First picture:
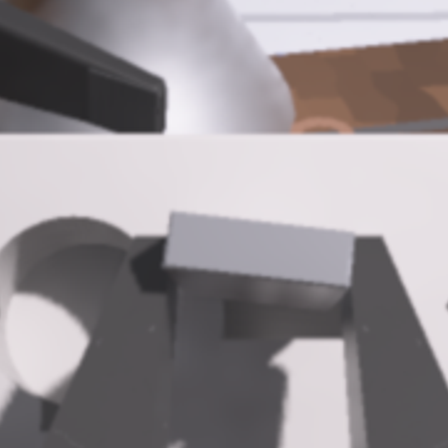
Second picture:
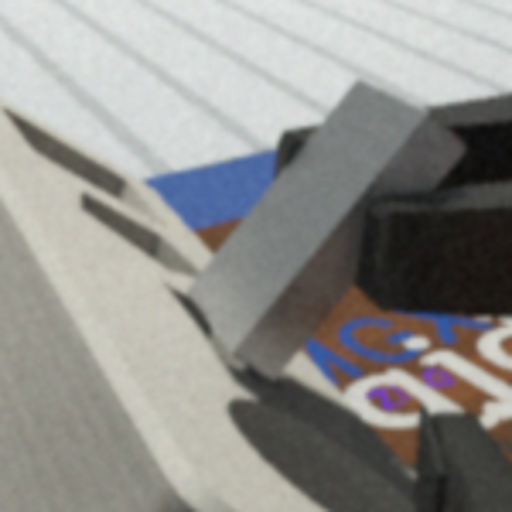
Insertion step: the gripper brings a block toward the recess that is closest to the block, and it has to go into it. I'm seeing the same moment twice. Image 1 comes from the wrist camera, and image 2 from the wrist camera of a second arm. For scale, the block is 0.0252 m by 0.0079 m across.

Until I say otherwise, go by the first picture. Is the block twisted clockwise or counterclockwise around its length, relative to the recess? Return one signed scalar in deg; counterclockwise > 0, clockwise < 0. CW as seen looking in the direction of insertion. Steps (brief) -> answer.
Across its tip, its midline runs from [190, 272] to [327, 289]
Matched to the recess, that would run from [190, 280] to [328, 280]
So it's rolled about 7° clockwise
Answer: -7
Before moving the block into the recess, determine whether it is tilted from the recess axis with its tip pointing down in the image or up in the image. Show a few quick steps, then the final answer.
Tip at [259, 280]
30 mm back along its center line: [259, 259]
If it were straight, that would be at [259, 240]
The difference has a component of 19.4 px down in the image
At about 6.64 px/mm, that's 19.4 / 6.64 = 2.9 mm
Its back end leans asin(2.9 / 30) = 6° that way, so its tip points up in the image
Answer: Up
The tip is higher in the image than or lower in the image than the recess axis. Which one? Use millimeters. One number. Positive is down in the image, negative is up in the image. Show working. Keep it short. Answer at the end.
Tip at [259, 280], recess at [302, 306]
Gap along the axis ≈ 2.1 mm
Pushed straight in, it lands at [259, 283]
Its miss has a component of 23.1 px up in the image
Scale that way ≈ 5.52 px/mm
Offset = 23.1 / 5.52 = 4.2 mm
Answer: -4.2
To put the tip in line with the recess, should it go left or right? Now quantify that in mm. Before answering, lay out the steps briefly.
Tip at [259, 280], recess at [302, 306]
Gap along the axis ≈ 2.1 mm
Pushed straight in, it lands at [259, 283]
Its miss has a component of 43.2 px left
Scale that way ≈ 5.61 px/mm
Offset = 43.2 / 5.61 = 7.7 mm
Answer: Right, 7.7 mm
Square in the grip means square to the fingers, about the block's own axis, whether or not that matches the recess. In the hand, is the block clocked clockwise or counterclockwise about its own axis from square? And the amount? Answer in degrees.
Clockwise, 7°
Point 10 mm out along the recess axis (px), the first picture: [304, 296]
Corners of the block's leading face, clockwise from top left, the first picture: [193, 253], [329, 269], [325, 308], [188, 292]
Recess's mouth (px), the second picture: [221, 335]
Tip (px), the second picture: [226, 334]
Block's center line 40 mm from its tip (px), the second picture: [403, 118]
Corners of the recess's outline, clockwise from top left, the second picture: [162, 281], [217, 311], [287, 394], [226, 363]
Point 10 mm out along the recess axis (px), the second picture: [258, 281]
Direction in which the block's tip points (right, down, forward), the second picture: [-0.63, 0.77, 0.09]
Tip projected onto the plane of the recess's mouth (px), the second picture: [218, 346]
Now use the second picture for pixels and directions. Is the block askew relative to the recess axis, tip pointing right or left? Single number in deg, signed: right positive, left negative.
-5
